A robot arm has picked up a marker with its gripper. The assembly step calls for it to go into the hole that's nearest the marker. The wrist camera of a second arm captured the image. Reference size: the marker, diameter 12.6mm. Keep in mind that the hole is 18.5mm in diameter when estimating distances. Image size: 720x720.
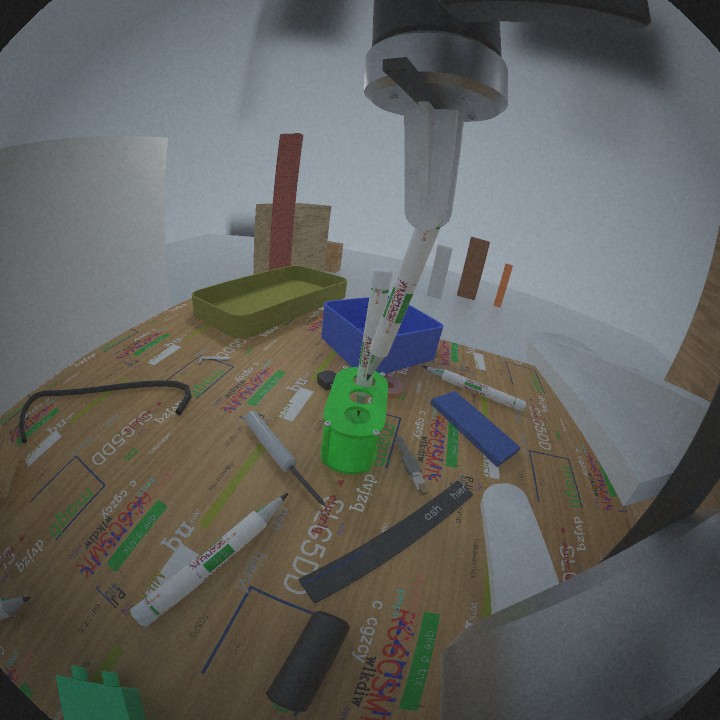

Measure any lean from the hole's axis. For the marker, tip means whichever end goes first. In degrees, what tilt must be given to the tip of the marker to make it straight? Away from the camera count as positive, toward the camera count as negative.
-7°

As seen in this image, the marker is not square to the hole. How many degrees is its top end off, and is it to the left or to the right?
9 degrees, to the right

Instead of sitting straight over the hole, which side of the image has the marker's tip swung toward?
Left

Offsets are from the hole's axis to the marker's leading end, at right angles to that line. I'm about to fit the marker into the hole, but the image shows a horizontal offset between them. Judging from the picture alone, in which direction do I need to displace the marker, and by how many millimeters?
Left, 2.2 mm.
